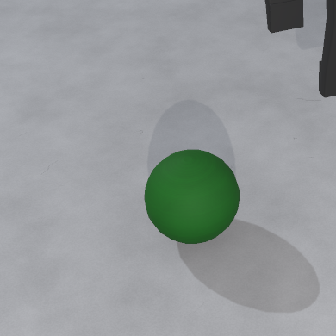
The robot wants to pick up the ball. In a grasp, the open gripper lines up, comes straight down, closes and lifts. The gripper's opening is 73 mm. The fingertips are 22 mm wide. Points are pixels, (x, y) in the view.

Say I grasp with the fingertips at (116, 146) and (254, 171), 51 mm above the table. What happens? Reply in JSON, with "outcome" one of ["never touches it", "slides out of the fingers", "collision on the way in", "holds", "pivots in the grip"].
{"outcome": "never touches it"}
